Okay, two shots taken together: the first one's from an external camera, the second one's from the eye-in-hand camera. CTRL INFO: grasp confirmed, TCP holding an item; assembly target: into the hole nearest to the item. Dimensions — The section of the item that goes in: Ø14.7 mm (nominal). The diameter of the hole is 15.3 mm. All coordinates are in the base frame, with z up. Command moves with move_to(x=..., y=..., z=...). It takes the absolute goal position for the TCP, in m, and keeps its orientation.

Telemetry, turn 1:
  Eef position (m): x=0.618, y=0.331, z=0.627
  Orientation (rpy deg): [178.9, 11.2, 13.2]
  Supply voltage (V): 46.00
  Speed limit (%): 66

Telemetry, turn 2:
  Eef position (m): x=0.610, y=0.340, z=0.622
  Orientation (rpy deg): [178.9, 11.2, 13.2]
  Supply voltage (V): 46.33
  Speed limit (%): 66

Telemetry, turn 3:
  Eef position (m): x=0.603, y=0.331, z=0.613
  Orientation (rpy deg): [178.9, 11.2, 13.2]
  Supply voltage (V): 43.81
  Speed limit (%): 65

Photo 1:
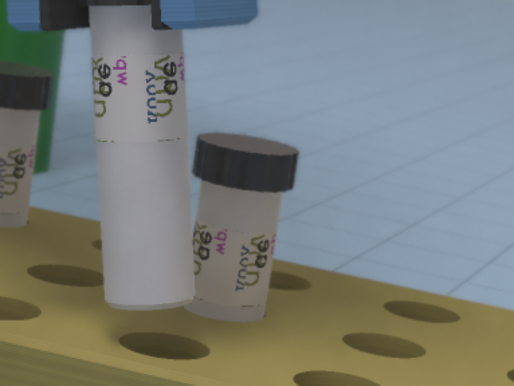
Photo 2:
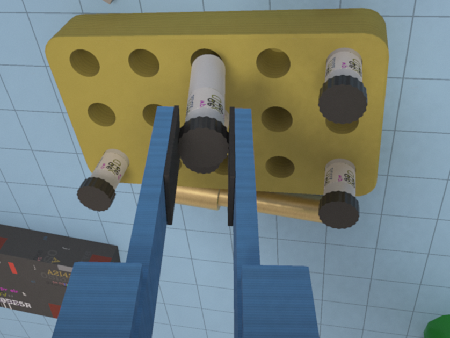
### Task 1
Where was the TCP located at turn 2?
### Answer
x=0.610, y=0.340, z=0.622
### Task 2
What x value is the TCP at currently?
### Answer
0.603
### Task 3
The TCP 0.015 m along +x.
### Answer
move_to(x=0.618, y=0.331, z=0.613)
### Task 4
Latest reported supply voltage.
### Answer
43.81 V
